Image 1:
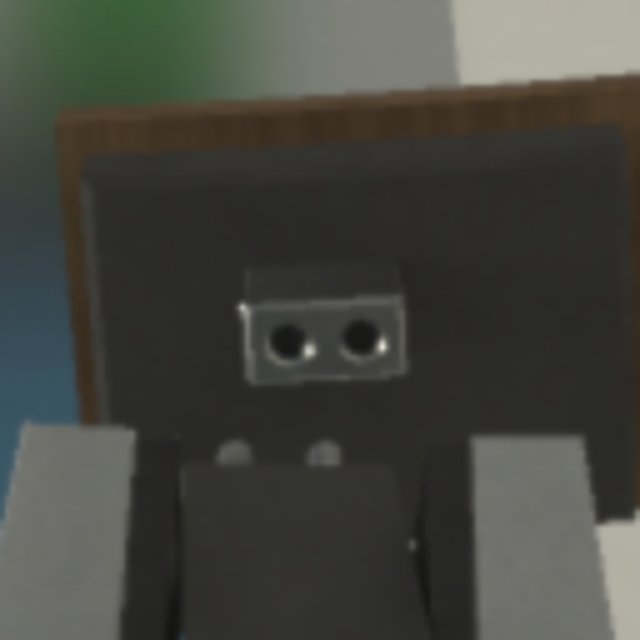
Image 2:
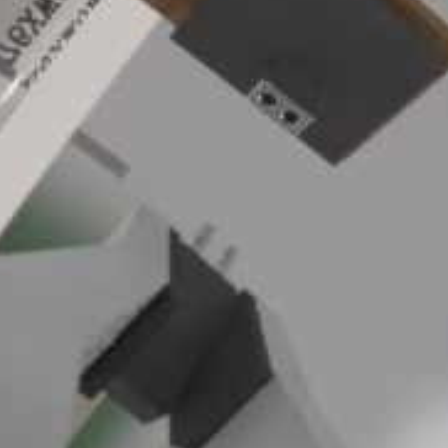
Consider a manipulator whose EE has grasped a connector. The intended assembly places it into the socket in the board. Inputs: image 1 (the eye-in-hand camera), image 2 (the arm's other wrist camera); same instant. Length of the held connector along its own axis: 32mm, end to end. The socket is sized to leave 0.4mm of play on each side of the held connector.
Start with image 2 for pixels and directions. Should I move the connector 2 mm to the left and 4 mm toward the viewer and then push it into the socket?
Not yet. Tilt the connector's tail end 3 degrees to the right, pivoting on its tip. Twist it 5 degrees anticlockwise, as seen from its tail end. Then make that move, and push it straight in.
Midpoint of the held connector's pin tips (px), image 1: [280, 457]
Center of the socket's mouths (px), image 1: [325, 342]
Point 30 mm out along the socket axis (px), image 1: [331, 521]
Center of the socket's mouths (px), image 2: [278, 109]
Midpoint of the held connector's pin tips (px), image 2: [221, 239]
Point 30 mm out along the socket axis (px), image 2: [216, 222]
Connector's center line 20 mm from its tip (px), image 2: [164, 331]
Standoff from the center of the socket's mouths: 29 mm
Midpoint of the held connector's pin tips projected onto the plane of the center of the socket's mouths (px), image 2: [279, 130]
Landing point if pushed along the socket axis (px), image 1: [283, 295]

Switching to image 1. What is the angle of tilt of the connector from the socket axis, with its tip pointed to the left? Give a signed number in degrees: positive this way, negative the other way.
3

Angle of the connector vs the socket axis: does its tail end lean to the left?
No
